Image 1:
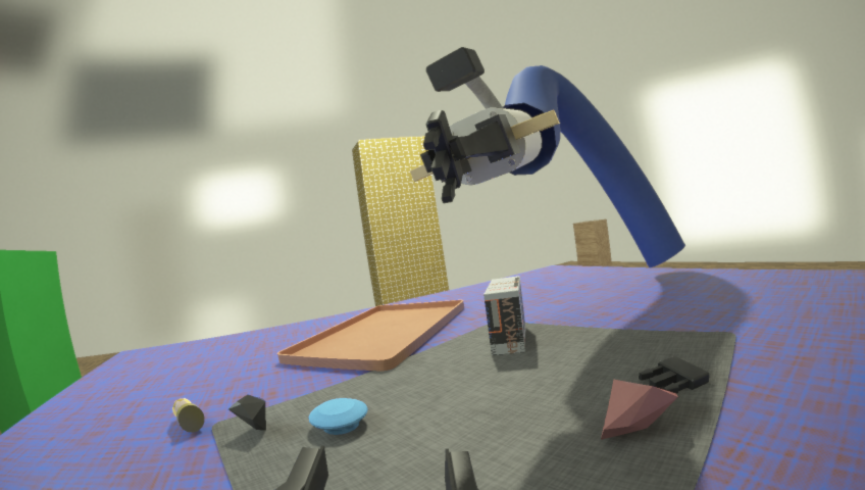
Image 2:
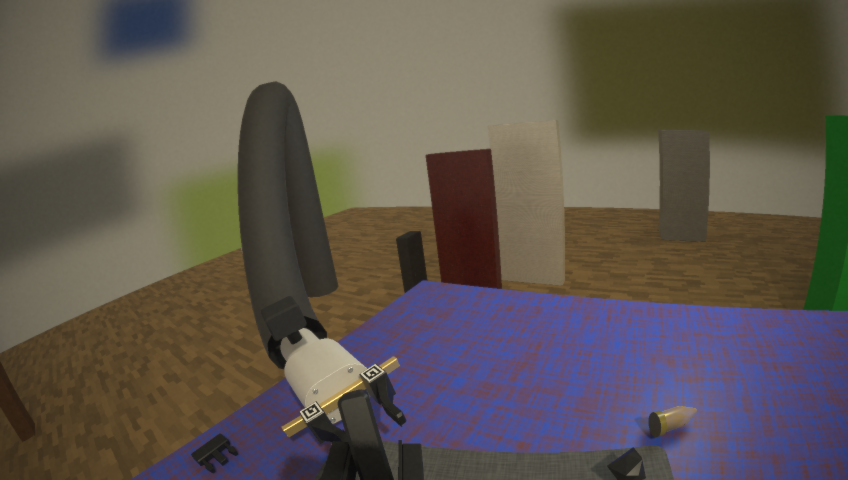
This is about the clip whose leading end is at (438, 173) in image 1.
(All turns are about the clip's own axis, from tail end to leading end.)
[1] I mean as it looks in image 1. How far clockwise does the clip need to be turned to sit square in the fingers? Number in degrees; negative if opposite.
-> -15
